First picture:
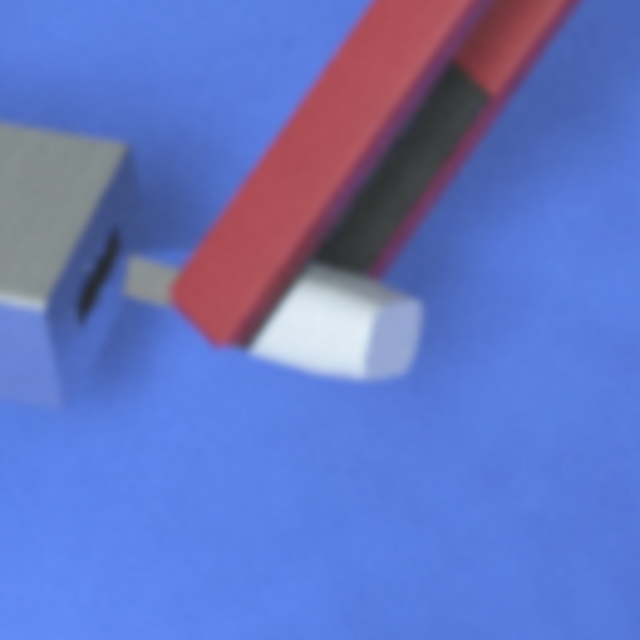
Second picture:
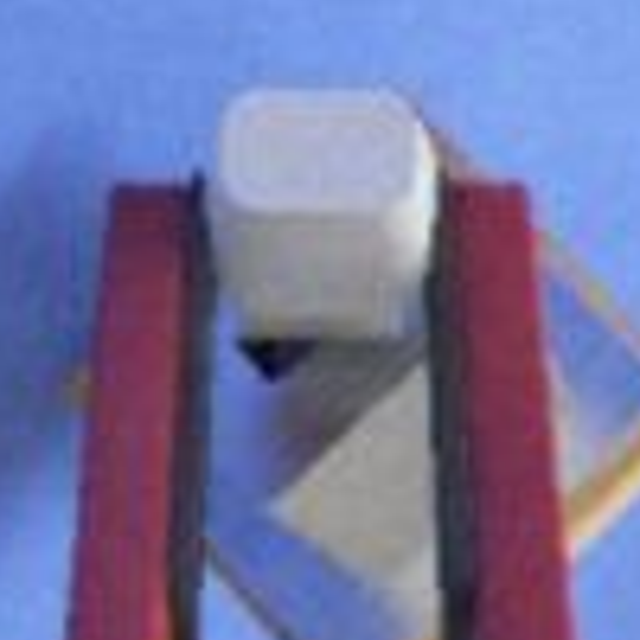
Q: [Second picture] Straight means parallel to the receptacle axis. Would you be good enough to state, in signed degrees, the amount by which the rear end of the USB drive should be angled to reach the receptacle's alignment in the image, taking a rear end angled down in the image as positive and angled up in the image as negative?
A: +3.2°
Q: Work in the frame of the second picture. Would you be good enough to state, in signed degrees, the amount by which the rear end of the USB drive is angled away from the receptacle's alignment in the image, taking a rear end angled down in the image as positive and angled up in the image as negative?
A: -3.2°
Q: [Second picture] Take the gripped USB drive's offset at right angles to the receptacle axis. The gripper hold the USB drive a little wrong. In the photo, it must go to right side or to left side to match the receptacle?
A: Left side
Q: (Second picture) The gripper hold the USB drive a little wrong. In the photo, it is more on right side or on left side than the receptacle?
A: Right side
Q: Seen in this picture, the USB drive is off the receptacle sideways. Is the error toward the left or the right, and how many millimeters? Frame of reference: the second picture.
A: Toward the right, 2.4 mm
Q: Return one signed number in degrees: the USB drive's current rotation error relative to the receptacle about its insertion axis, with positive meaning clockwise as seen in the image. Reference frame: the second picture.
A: 41.3
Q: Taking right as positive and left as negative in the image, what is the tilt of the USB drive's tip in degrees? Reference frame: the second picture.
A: -12.1°
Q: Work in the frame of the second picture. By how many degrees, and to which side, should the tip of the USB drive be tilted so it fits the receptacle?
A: 12.1° to the right
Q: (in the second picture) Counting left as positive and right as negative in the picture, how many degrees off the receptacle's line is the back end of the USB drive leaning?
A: -12.1°
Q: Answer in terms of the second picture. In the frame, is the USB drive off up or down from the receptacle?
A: down
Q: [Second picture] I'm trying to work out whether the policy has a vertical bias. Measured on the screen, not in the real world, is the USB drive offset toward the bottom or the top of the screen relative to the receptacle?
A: Bottom
